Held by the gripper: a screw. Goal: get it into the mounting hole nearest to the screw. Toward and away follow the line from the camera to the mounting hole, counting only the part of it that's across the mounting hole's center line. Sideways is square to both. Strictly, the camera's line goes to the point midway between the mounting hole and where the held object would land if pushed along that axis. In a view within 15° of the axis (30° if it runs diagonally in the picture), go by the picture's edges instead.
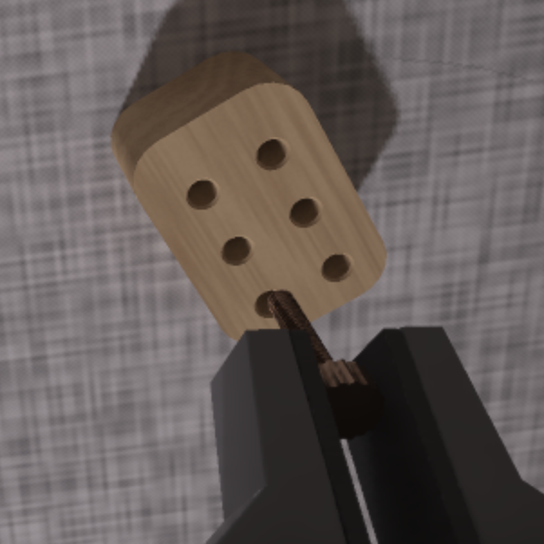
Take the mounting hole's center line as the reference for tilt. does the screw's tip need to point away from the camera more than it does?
yes
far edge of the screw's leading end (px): (286, 308)
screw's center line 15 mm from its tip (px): (323, 372)

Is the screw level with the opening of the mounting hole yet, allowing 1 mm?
no

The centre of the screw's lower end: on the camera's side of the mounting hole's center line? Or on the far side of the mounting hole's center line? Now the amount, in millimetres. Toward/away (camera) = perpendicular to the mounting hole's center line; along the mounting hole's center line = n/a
0.3 mm to the camera's side
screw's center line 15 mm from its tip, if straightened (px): (327, 366)
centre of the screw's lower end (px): (279, 299)

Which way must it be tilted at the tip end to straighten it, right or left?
left

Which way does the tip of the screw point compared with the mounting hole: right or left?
Right
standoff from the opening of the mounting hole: 34.5 mm
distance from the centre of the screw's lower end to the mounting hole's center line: 0.4 mm
